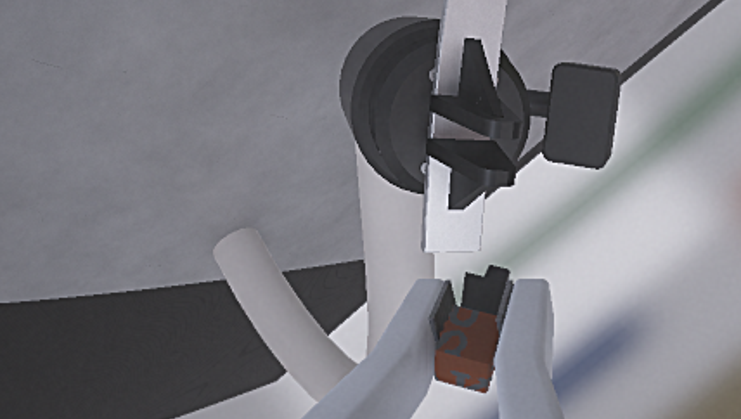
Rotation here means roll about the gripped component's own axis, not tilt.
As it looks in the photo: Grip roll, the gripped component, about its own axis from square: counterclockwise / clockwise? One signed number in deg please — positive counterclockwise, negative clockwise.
-15
